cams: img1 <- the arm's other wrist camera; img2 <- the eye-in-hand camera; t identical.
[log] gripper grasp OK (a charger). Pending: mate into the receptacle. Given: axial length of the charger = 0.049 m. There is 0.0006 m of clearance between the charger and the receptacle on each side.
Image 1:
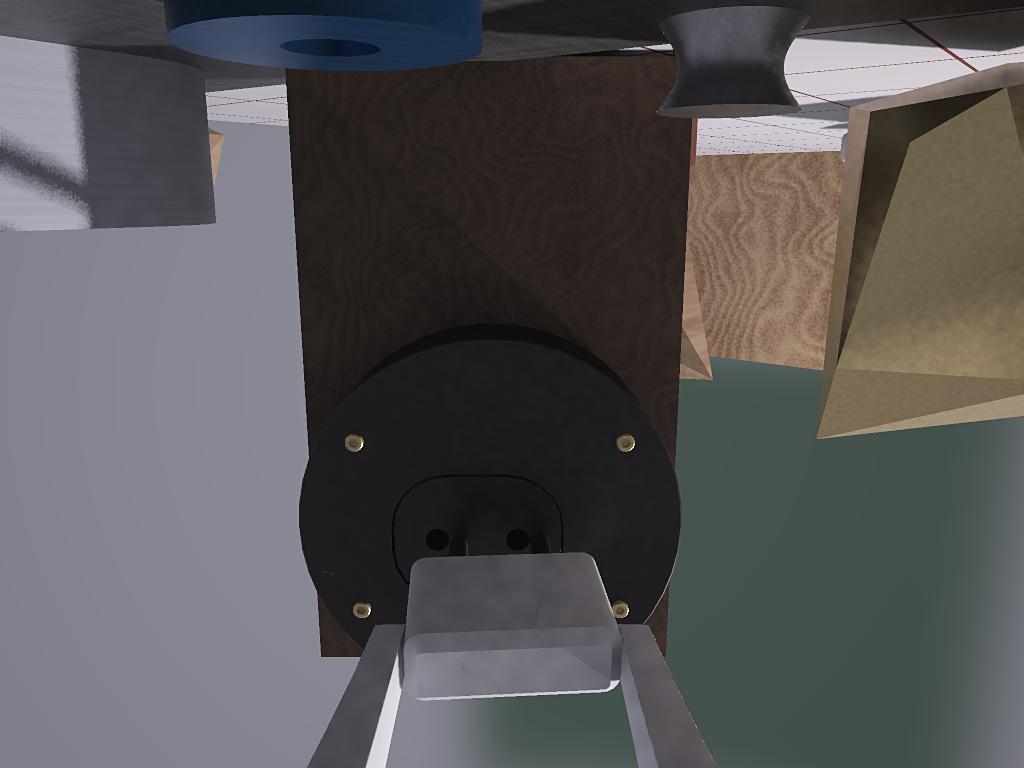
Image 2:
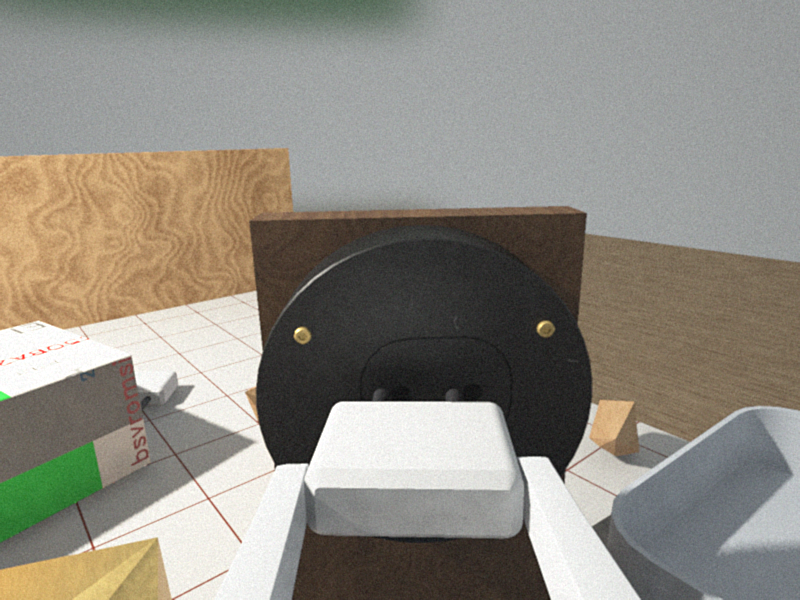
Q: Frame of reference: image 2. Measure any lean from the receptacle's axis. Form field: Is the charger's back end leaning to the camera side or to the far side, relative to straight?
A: The back end leans 3.5° to the camera side.
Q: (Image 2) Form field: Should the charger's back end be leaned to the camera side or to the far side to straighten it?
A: The back end should be leaned 3.5° to the far side.
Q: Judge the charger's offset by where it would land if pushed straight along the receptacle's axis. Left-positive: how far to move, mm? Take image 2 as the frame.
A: -5.0 mm
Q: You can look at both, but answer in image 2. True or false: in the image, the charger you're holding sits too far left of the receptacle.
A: True
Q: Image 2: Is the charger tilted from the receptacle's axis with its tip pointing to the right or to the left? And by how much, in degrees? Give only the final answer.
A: Right, 3.8°
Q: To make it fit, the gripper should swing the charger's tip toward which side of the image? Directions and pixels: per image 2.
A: Left
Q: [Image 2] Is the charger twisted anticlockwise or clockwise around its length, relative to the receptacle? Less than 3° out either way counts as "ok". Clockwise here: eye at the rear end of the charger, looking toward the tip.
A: ok
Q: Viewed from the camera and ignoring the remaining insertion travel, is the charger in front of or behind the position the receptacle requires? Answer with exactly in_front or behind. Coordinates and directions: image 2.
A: in_front
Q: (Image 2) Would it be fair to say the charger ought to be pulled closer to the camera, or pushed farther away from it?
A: pushed
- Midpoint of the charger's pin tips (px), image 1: (498, 542)
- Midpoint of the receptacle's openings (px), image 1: (477, 539)
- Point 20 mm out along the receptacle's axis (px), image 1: (473, 579)
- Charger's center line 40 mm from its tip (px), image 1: (511, 642)
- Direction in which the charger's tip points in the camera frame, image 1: [-0.07, -0.28, 0.96]
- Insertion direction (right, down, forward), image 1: [0.00, -0.23, 0.97]
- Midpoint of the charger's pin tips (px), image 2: (417, 395)
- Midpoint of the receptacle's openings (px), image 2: (436, 394)
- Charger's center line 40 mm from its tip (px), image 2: (414, 482)
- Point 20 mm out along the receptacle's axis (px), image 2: (444, 434)
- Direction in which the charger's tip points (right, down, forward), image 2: [0.05, -0.24, 0.97]
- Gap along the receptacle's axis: 0.10 cm
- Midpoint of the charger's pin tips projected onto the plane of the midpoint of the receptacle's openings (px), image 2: (417, 393)
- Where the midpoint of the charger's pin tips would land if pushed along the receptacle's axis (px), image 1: (498, 540)
